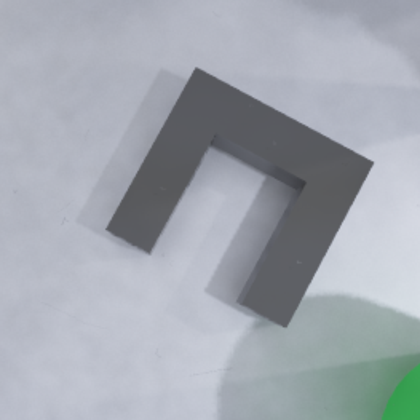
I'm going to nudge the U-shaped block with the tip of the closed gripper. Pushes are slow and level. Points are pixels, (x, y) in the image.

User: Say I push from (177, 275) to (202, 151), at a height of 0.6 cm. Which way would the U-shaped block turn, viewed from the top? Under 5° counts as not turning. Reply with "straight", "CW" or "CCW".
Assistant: CW

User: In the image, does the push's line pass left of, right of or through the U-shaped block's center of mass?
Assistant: Left of it

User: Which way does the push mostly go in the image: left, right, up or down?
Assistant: up
